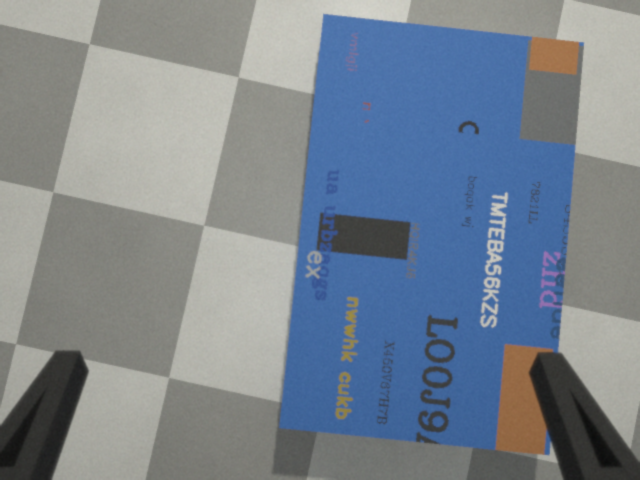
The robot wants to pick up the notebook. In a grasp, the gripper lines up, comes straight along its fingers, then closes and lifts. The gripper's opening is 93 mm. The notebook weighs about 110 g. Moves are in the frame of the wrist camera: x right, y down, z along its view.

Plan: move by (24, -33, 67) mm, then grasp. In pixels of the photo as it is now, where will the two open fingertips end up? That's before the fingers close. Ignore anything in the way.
(244, 215) and (528, 218)

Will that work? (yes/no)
no

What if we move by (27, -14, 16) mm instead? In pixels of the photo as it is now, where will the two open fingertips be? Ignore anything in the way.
(230, 287) and (621, 289)

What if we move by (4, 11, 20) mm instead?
(136, 388) and (518, 389)

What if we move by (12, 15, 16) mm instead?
(162, 408) and (556, 409)

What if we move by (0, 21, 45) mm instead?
(151, 400) and (474, 401)
